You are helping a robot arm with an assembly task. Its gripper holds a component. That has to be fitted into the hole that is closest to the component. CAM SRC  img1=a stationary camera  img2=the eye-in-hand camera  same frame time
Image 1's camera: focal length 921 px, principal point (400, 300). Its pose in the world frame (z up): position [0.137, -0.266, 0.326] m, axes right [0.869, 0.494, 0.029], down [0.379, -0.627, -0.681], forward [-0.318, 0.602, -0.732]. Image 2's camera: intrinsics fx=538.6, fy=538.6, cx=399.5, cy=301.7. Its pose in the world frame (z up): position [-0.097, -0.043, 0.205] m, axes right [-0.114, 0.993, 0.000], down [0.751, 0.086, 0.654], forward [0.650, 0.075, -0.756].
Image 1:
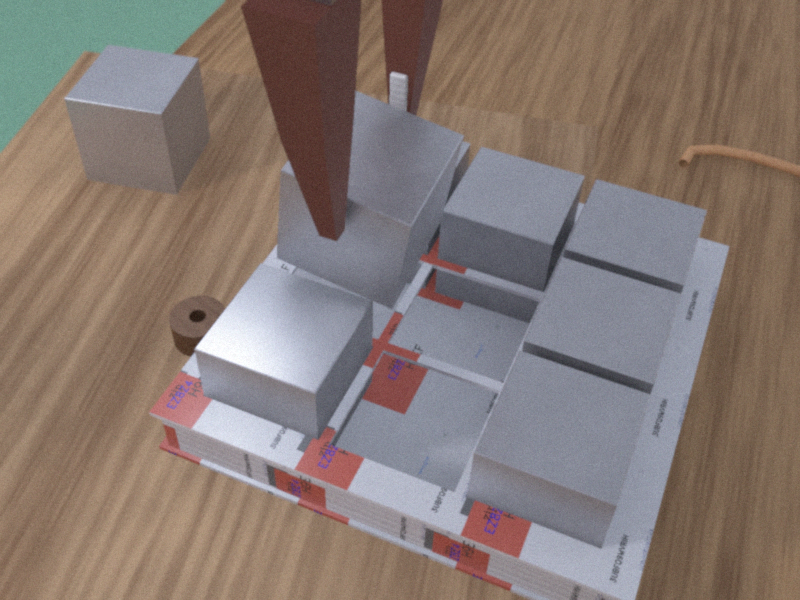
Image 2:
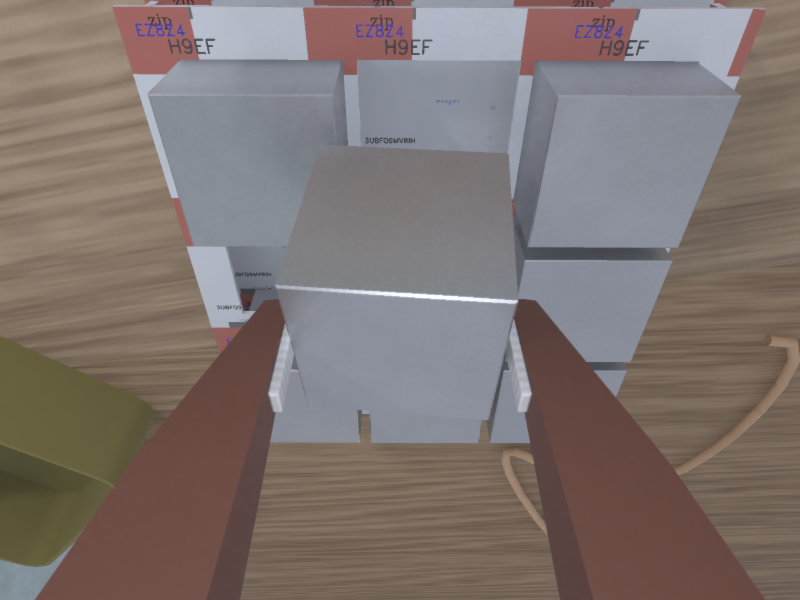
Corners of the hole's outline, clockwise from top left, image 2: (356, 60), (521, 60), (500, 204), (363, 204)
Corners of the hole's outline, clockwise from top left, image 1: (323, 229), (424, 261), (378, 339), (270, 301)
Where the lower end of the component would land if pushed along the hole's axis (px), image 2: (410, 164)
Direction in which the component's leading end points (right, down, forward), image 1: [-0.14, 0.56, 0.82]
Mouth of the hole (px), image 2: (435, 138)
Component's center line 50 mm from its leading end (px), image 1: (374, 157)
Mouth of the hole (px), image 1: (349, 281)
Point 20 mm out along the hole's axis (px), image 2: (438, 165)
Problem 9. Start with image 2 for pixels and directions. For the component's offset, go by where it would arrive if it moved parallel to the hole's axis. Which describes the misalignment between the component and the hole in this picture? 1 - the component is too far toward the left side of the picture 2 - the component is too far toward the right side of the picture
1
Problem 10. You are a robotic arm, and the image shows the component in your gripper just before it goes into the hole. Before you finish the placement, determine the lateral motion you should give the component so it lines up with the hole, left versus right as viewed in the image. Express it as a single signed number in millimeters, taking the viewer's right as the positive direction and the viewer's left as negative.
+9 mm
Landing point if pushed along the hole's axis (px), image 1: (361, 300)
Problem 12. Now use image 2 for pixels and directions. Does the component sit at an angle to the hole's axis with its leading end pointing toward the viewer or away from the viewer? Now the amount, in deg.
Toward, 8°
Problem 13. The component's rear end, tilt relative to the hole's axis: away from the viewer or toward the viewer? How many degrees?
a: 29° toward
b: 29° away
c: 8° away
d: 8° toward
c
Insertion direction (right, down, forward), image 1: [-0.03, 0.68, 0.73]
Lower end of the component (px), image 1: (360, 240)
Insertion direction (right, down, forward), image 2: [0.00, -0.65, 0.76]
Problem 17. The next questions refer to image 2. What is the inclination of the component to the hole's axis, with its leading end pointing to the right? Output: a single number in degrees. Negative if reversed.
6
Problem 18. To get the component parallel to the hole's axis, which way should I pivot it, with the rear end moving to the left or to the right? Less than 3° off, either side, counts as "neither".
Right
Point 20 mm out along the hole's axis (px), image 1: (348, 249)
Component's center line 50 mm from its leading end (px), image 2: (397, 352)
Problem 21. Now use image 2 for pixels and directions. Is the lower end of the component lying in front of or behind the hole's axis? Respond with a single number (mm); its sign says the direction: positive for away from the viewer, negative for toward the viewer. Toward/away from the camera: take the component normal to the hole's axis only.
9
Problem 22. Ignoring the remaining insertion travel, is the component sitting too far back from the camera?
Yes.
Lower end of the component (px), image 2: (412, 219)
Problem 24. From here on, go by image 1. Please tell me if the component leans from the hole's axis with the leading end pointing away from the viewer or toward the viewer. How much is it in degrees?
Away, 9°
